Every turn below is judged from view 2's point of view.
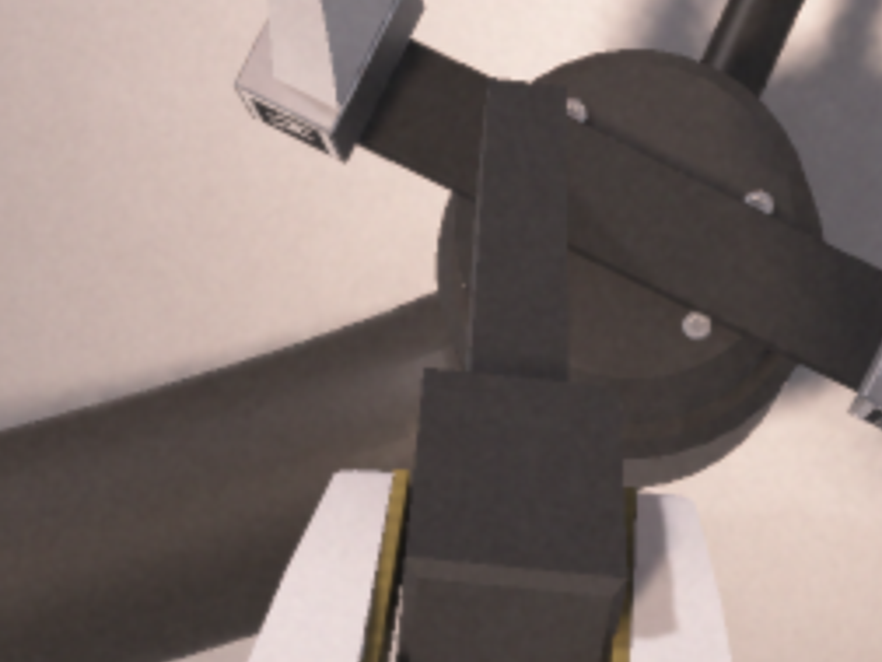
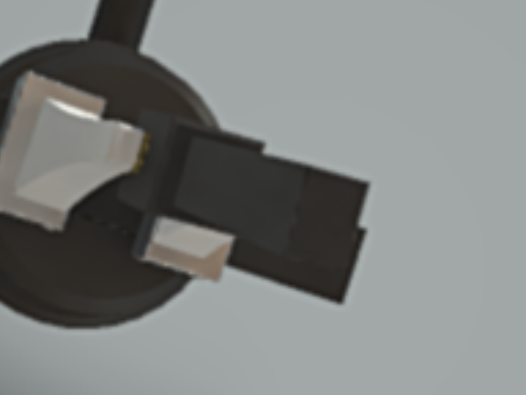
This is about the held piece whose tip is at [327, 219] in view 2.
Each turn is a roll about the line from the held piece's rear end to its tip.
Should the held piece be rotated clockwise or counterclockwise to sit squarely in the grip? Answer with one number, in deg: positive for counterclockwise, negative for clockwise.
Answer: -4
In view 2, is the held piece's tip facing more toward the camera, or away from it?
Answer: toward
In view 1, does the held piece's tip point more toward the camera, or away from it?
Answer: away
